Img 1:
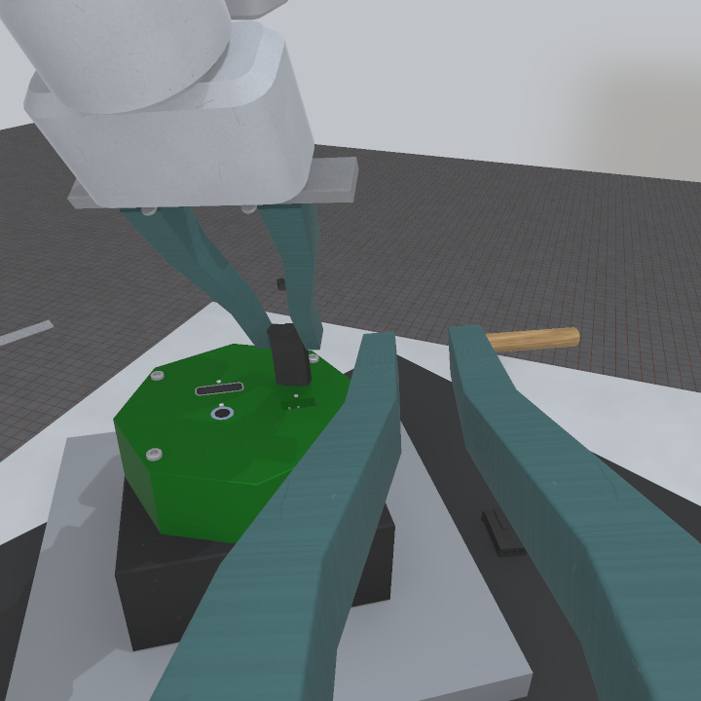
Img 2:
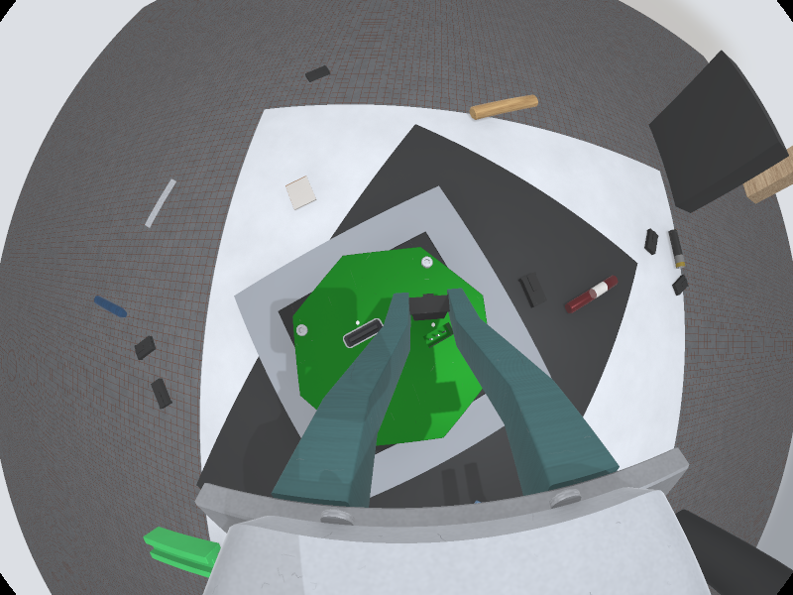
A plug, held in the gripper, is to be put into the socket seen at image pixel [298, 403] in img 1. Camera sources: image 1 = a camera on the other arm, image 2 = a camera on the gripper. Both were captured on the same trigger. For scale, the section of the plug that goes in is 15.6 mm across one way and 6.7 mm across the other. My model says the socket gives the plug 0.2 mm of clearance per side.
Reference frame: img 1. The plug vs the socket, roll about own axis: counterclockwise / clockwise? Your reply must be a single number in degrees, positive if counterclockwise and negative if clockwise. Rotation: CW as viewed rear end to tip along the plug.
-25.4

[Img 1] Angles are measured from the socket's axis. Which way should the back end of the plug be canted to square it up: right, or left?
It should be canted right.

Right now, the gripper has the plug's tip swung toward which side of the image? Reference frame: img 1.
Right

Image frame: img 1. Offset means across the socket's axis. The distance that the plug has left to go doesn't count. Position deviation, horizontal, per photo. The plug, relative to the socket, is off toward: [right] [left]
Left

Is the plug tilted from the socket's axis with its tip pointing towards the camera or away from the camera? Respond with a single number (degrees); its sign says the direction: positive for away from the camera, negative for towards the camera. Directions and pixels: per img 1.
-3.0

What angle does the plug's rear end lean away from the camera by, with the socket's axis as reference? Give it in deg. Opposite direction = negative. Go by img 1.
3.0

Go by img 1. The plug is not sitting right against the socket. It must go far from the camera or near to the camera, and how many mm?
Near to the camera, by 13 mm.
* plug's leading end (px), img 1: [294, 382]
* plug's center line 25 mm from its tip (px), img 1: [287, 335]
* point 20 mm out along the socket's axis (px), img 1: [297, 366]
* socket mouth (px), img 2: [439, 335]
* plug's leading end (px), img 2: [428, 313]
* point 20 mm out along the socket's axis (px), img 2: [445, 333]
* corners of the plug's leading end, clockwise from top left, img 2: [413, 308], [443, 305], [444, 318], [414, 320]
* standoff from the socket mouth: 4 mm
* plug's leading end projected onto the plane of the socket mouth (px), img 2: [427, 314]
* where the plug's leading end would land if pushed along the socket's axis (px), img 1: [294, 388]
